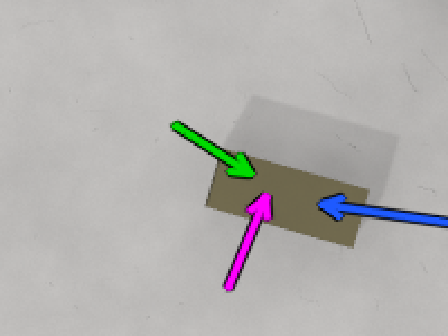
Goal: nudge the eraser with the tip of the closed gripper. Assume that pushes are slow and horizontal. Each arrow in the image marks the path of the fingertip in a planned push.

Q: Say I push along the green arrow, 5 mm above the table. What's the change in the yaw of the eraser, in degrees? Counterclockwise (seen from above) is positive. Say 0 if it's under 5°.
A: 0
